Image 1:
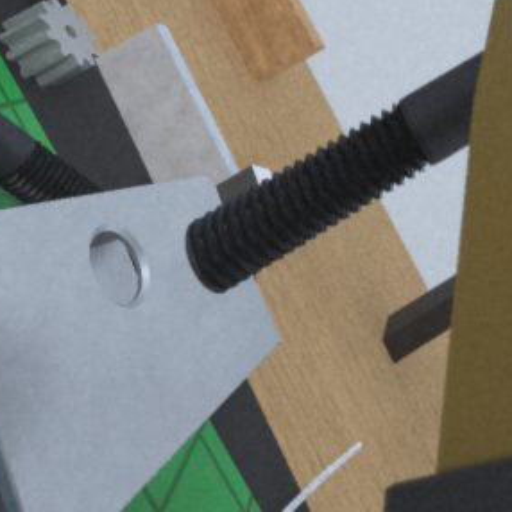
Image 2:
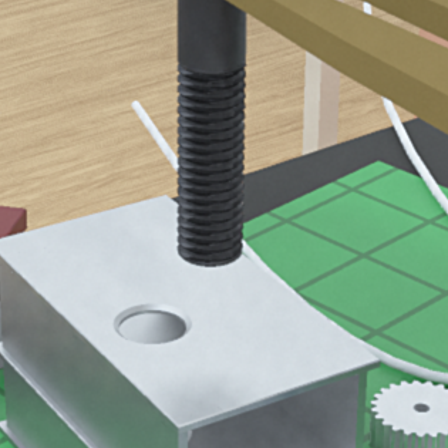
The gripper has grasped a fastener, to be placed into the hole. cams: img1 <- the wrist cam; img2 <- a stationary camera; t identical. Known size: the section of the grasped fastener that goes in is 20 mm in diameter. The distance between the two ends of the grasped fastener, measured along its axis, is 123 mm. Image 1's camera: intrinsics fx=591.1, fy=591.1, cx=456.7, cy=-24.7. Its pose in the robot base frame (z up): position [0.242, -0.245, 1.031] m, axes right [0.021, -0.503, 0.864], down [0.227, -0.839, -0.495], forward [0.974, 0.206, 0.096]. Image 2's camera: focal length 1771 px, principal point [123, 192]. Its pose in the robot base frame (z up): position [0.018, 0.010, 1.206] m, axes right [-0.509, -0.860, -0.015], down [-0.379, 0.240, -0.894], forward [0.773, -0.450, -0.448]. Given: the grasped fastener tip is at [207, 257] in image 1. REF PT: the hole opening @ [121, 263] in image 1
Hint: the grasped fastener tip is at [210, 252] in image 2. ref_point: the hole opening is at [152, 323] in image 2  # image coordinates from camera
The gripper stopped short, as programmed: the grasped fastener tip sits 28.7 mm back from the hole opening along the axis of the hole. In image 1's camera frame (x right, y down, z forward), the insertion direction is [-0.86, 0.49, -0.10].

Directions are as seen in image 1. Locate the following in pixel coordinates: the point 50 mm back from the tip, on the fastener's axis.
[380, 154]
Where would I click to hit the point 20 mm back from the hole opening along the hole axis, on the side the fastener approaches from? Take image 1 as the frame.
[186, 225]
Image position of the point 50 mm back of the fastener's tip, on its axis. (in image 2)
[211, 96]
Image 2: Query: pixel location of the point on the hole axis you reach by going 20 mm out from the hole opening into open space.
[152, 266]
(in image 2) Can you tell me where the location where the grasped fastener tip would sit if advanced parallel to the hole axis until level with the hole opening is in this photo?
[209, 335]
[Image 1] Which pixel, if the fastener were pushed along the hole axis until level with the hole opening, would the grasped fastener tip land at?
[102, 319]
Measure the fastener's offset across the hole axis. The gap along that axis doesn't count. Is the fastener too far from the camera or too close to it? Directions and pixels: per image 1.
Too close to the camera, by 15.8 mm.
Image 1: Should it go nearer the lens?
No
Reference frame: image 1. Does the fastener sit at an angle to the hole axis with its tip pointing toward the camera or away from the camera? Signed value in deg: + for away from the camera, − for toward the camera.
0.0
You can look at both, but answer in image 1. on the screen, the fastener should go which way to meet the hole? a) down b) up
b
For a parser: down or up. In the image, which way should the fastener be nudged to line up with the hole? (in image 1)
up
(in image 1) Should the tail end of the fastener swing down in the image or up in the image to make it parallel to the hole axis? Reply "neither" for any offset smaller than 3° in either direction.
neither
